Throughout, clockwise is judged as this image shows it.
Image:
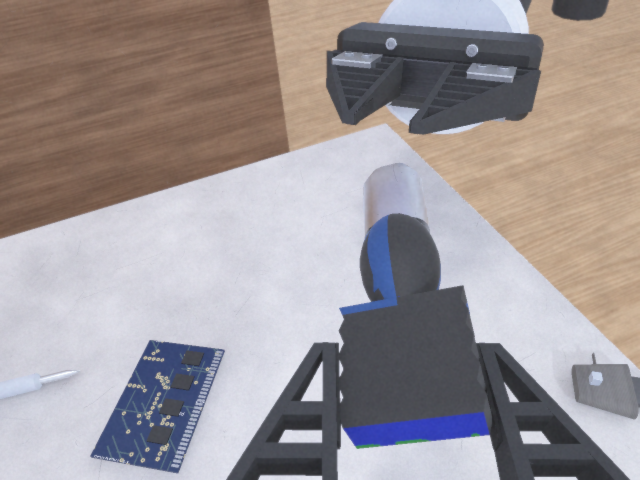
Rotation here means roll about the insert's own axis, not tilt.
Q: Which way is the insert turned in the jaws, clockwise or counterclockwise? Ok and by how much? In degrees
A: Counterclockwise, 19.2°
